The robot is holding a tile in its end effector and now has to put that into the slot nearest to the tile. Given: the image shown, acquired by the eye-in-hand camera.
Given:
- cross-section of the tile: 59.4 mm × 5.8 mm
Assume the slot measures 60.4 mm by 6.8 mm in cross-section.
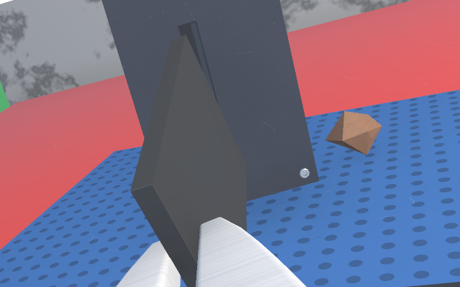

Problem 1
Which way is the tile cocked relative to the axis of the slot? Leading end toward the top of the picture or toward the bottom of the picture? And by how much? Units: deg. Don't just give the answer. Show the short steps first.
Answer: Leading end at [210, 106]
50 mm back along its center line: [203, 178]
If it were straight, that would be at [227, 138]
The difference has a component of 42.1 px toward the bottom of the picture
At about 3.11 px/mm, that's 42.1 / 3.11 = 13.5 mm
Its tail end leans asin(13.5 / 50) = 16° that way, so its leading end points toward the top of the picture
So: Up, 16 deg

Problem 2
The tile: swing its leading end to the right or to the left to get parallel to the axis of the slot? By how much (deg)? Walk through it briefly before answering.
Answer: Leading end at [210, 106]
50 mm back along its center line: [203, 178]
If it were straight, that would be at [227, 138]
The difference has a component of 22.5 px to the left
At about 3.23 px/mm, that's 22.5 / 3.23 = 7.0 mm
Its tail end leans asin(7.0 / 50) = 8° that way, so its leading end points to the right
So: Left, 8 deg

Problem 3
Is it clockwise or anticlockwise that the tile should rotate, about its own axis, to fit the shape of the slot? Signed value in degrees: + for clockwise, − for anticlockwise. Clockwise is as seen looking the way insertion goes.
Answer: 9

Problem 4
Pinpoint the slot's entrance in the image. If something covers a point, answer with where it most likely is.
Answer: [206, 98]

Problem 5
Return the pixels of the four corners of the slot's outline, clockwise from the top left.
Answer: [178, 27], [195, 22], [233, 164], [217, 169]

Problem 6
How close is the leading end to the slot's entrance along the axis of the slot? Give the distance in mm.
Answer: Hard to tell when looking along the axis: probably 5 to 31 mm. A side view would settle it.

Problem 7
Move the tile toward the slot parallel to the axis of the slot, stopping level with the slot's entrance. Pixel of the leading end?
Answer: [206, 98]
